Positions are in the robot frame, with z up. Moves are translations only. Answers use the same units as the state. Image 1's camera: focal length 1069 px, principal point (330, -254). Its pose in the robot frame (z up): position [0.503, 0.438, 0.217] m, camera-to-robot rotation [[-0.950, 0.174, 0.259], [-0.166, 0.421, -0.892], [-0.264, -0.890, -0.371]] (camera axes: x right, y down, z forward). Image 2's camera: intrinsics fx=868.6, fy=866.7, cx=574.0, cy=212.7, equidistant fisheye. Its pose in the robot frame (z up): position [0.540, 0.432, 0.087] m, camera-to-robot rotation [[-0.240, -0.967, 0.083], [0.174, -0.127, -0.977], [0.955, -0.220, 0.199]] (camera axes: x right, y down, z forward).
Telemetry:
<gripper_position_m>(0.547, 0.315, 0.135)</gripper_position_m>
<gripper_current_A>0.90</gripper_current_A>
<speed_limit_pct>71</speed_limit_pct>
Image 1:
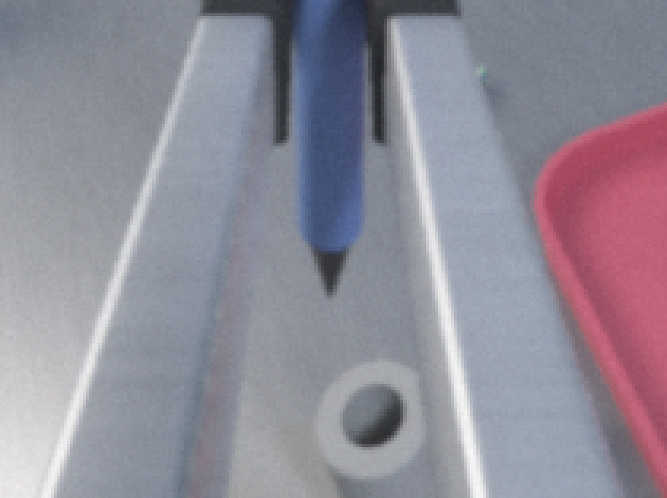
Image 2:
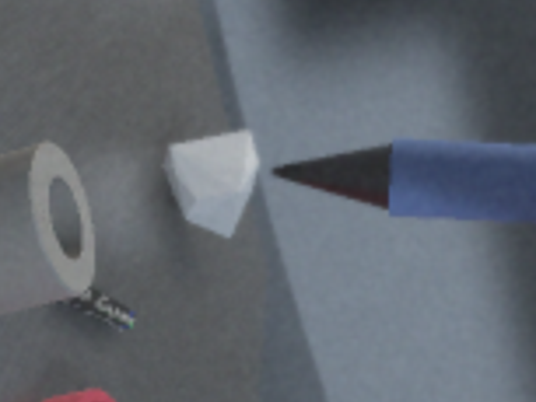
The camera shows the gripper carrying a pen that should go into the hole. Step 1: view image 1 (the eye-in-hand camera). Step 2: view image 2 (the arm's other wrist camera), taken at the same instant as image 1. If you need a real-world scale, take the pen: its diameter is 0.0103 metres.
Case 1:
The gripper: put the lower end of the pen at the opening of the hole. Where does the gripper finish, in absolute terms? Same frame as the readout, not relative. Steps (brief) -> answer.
Now at (0.547, 0.315, 0.135)
Move by (0.000, 0.000, -0.030)
x: 0.547 + 0.000 = 0.547
y: 0.315 + 0.000 = 0.315
z: 0.135 - 0.030 = 0.105
Final answer: (0.547, 0.315, 0.105)
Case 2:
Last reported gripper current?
0.90 A
